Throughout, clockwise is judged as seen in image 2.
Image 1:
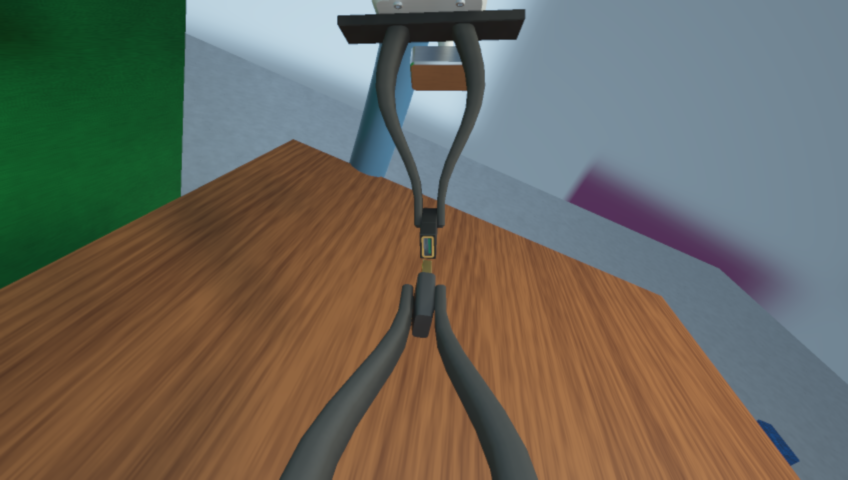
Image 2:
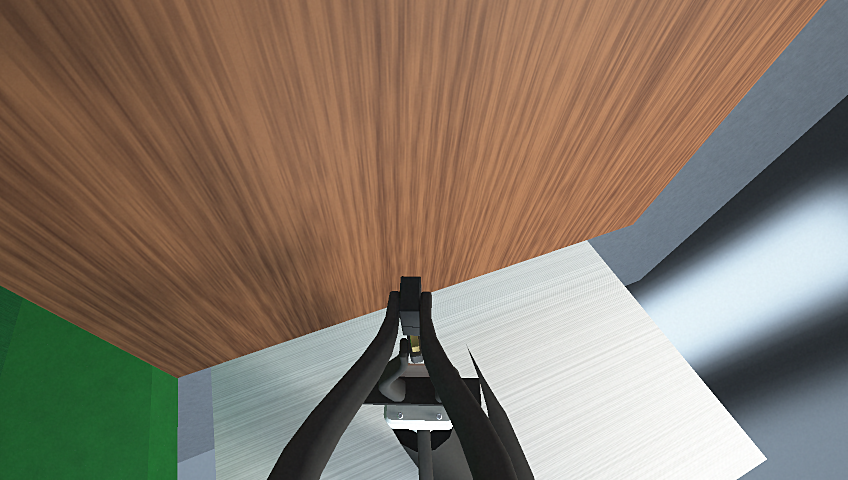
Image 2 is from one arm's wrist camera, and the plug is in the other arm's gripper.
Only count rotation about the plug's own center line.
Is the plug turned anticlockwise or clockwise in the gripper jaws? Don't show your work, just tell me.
anticlockwise
